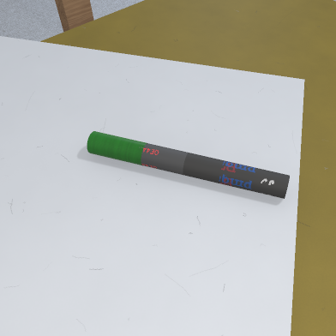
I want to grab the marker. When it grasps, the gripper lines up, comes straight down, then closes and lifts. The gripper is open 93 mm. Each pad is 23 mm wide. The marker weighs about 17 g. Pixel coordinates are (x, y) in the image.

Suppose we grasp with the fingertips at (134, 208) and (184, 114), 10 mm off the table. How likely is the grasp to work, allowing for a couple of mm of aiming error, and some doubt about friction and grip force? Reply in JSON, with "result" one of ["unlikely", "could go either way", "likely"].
{"result": "could go either way"}
